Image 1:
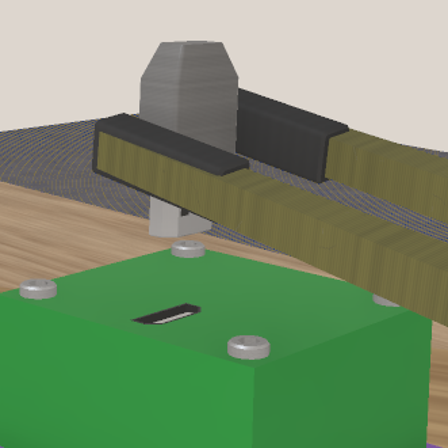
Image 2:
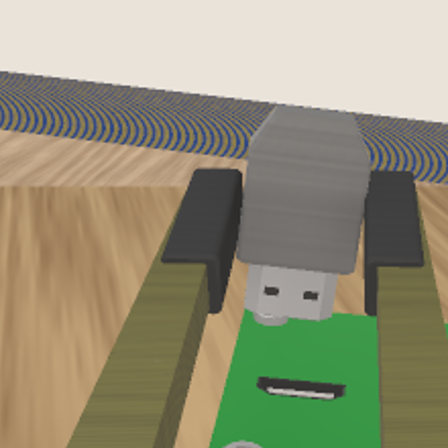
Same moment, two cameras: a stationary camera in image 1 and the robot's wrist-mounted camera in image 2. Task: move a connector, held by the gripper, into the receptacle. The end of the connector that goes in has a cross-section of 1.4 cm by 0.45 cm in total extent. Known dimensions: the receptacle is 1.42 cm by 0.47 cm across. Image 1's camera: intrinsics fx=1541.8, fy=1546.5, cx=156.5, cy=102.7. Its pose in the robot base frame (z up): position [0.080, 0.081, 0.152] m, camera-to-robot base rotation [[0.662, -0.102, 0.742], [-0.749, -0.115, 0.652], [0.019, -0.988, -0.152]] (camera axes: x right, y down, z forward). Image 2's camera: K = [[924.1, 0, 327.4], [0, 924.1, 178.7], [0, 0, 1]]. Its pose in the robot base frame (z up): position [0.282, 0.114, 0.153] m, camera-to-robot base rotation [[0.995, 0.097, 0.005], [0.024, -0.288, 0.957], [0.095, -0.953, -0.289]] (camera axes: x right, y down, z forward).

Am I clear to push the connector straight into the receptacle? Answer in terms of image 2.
No. Tilt the connector's top 3° left, pivoting on its tip. Roll it 4° clockwise, as seen from its top. Shift the connector 0.003 m right and 0.005 m to the far side. Then slide it straight in.
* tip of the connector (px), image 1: [184, 232]
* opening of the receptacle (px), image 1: [170, 314]
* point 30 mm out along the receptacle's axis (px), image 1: [174, 148]
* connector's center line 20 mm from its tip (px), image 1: [188, 116]
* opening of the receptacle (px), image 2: [301, 389]
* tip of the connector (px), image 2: [287, 312]
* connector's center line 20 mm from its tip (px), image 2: [304, 193]
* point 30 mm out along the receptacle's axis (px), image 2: [317, 222]
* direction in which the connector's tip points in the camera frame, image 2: [-0.14, 0.95, 0.28]
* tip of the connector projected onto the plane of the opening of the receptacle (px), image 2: [279, 404]
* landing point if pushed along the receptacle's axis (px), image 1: [182, 325]
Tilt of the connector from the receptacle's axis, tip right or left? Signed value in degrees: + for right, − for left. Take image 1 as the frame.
-1
